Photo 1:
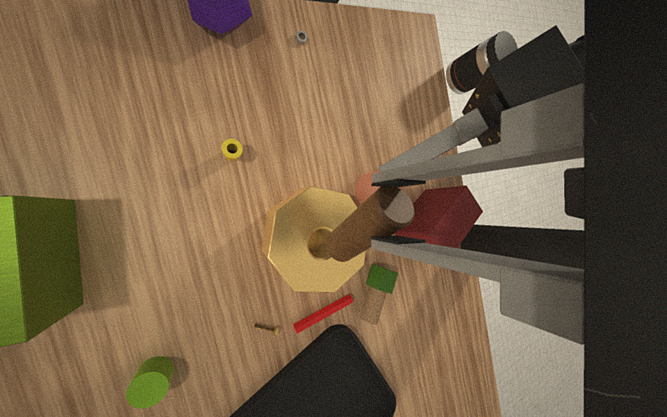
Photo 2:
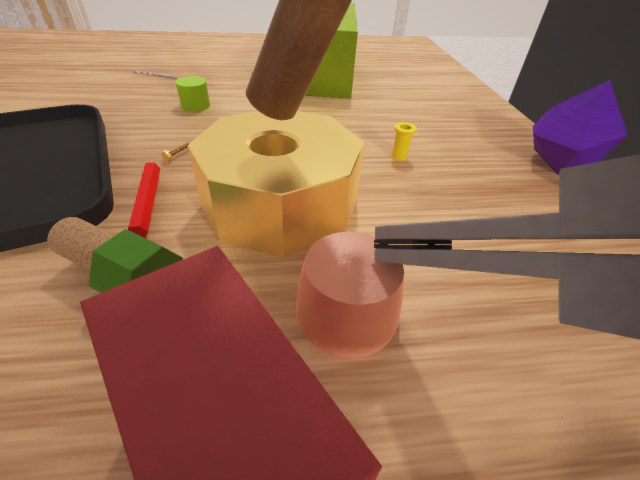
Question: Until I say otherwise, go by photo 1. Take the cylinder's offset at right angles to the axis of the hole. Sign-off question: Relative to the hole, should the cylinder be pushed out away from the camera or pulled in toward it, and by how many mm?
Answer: In toward the camera, 6.1 mm
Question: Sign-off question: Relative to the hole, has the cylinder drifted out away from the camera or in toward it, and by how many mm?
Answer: Out away from the camera, 6.1 mm
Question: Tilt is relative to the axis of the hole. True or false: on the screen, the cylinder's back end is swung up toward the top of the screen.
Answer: True
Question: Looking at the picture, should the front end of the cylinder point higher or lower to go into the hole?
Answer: higher
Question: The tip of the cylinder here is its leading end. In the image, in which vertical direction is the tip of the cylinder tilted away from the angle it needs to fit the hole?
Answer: Down
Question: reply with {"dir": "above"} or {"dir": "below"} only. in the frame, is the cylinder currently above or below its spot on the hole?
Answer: {"dir": "above"}
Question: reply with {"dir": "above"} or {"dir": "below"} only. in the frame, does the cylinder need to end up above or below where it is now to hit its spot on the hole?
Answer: {"dir": "below"}
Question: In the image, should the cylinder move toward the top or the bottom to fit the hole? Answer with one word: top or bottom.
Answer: bottom
